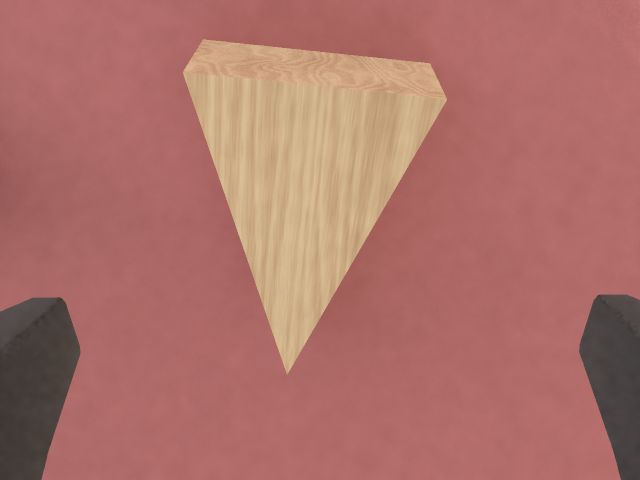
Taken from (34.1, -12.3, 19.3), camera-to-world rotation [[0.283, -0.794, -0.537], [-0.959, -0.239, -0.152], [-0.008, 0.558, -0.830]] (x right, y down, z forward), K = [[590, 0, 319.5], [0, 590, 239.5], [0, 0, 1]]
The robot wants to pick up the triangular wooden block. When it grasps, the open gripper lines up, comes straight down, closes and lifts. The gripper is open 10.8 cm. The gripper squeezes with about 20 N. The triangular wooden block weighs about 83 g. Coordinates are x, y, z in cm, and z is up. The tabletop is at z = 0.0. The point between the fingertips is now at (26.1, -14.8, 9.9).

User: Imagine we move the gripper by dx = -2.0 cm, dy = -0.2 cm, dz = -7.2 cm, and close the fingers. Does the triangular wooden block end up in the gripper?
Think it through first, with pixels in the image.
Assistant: Open fingertips: (152, 223) and (478, 221)
Their height above the table: 2.7 cm
Way in: clear.
The fingers overlap it by 0.5 cm from their tips.
Width at the pads: 4.8 cm
Once gripped, the pads press on it about 20° from head-on.
Weight: about 83 g
Center of mass: (305, 179), 1.0 cm horizontally from the middle of where it's gripped
The pads can hold that.
Answer: Yes.

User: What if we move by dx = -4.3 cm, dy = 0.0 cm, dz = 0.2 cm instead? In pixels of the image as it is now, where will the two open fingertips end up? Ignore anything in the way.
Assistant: (60, 453) and (498, 453)
